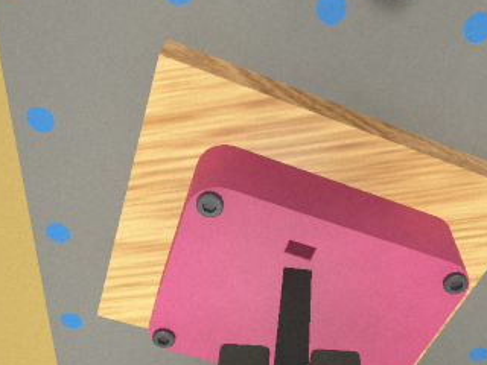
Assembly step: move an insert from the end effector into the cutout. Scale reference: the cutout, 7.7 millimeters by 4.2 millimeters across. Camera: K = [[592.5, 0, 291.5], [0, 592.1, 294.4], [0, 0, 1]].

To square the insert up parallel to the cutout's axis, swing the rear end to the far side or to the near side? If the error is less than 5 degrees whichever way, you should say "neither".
neither

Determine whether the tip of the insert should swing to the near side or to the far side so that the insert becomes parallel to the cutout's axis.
near side

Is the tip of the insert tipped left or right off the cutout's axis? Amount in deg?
3 degrees right

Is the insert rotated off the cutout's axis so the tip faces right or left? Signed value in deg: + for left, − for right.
-3

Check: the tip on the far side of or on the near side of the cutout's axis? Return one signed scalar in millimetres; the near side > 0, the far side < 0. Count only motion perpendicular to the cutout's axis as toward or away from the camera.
-2

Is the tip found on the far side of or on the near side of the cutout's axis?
far side

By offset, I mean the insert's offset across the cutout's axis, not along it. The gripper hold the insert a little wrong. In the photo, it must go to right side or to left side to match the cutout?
Right side

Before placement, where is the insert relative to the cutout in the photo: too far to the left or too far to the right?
It's too far to the left.

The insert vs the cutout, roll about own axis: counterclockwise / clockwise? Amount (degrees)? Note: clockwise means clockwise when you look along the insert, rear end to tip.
16 degrees counterclockwise

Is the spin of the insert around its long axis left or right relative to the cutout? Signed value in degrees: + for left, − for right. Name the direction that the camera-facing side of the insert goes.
16

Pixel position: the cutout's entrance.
(300,250)

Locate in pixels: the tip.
(297,274)

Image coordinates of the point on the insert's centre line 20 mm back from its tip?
(293,323)

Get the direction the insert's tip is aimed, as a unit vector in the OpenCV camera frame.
[0.05, -0.60, 0.80]

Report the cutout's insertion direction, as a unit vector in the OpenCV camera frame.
[-0.01, -0.64, 0.77]

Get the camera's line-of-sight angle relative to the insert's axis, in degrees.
35

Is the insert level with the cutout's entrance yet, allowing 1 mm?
no

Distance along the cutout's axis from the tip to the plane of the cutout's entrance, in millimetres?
8 mm

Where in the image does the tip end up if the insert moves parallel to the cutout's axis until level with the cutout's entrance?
(296,255)
